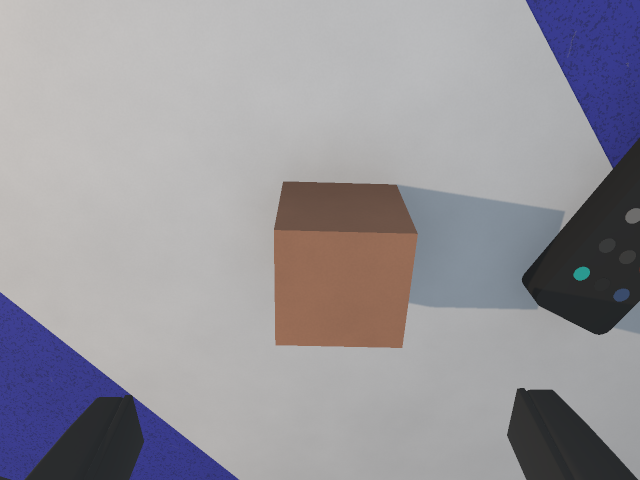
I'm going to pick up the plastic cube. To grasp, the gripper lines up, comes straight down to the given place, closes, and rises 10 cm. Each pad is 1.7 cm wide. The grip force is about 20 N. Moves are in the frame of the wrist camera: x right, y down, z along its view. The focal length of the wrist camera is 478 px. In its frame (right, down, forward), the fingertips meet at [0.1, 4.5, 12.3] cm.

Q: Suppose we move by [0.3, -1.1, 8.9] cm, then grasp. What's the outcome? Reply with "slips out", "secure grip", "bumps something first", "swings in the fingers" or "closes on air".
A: secure grip

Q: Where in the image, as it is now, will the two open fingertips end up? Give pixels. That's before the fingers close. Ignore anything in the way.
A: [222, 318] and [438, 315]

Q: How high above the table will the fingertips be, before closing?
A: 2.7 cm
